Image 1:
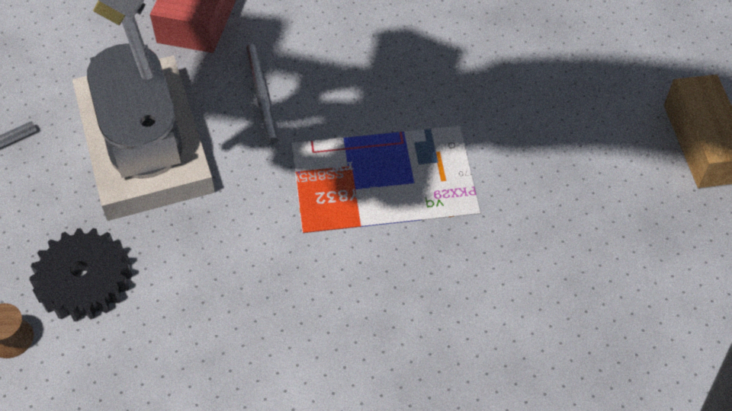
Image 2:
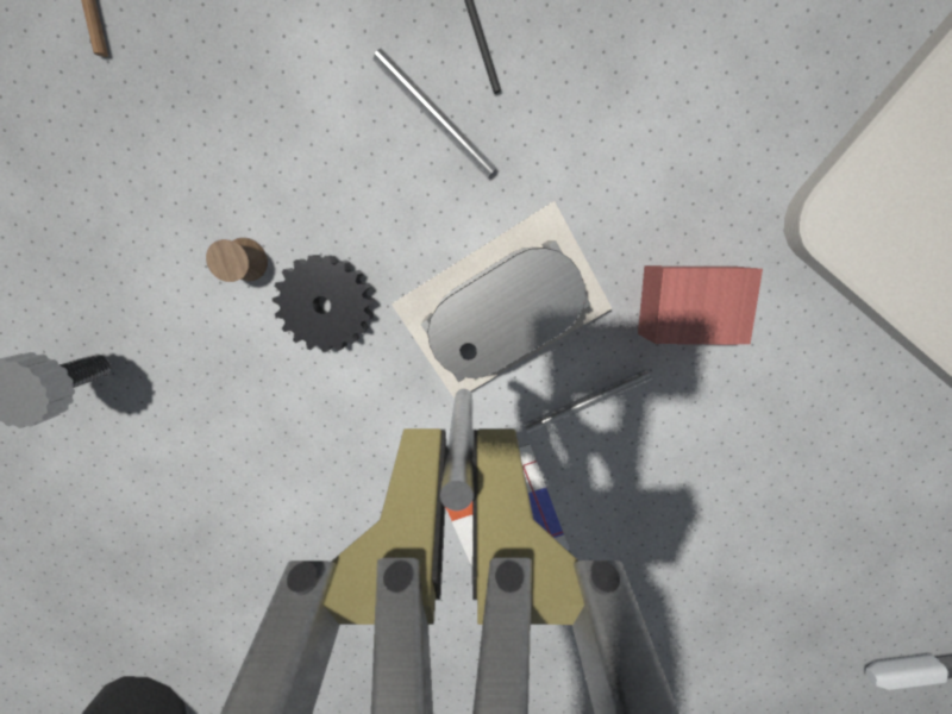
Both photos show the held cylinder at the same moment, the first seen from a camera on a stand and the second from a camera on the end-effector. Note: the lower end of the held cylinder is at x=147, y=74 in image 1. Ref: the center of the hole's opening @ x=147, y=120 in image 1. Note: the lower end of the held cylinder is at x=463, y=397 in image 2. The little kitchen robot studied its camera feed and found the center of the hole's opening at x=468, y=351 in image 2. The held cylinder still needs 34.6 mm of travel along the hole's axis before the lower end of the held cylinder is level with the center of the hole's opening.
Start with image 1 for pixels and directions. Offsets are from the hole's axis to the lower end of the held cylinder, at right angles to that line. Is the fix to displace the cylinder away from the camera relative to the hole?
Yes
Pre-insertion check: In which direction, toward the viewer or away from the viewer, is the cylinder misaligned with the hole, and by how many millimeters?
Toward the viewer, 4.1 mm
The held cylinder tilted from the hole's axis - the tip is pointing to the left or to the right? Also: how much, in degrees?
right, 4°
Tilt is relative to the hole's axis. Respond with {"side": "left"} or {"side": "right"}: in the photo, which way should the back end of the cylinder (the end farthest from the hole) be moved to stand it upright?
{"side": "right"}
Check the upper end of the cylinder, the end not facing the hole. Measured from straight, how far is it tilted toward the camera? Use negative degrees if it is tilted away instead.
-3°
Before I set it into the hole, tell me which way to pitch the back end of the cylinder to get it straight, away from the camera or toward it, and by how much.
Toward the camera by 3°
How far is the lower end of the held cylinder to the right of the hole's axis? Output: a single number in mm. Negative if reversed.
5.1
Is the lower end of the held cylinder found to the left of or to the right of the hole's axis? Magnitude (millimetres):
right, 5.1 mm
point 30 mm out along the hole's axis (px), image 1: x=136, y=77
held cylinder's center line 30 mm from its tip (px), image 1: x=129, y=24
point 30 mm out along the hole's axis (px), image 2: x=466, y=373
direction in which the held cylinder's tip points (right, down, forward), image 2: [-0.01, -0.18, 0.98]
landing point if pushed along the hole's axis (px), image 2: x=466, y=367
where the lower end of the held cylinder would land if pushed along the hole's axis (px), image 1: x=160, y=124
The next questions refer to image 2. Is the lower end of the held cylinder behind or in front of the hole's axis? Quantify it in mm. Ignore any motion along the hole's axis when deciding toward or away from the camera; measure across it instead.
behind, 6.5 mm
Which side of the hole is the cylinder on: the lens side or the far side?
the far side
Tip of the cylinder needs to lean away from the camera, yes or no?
No
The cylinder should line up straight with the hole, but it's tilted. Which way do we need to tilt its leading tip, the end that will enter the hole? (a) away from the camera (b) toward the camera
b
